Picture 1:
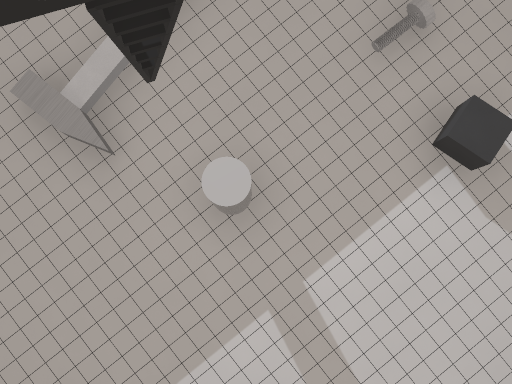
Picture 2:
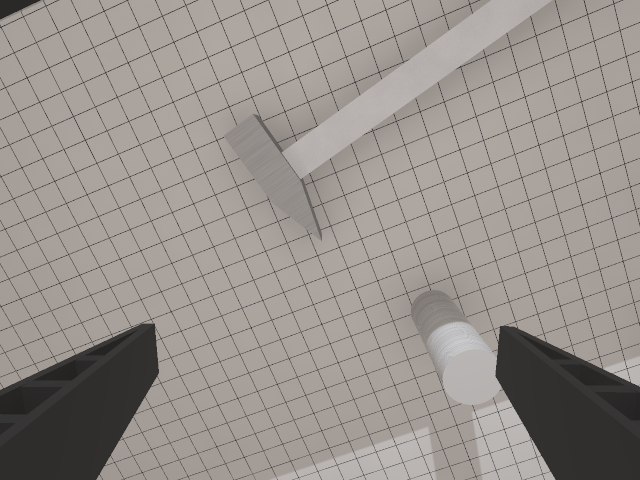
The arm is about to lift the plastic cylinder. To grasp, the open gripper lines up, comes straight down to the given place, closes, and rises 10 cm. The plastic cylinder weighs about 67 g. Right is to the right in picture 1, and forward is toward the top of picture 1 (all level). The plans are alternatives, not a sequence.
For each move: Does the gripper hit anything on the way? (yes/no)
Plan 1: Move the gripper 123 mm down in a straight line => no
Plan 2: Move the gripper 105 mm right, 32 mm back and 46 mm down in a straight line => no
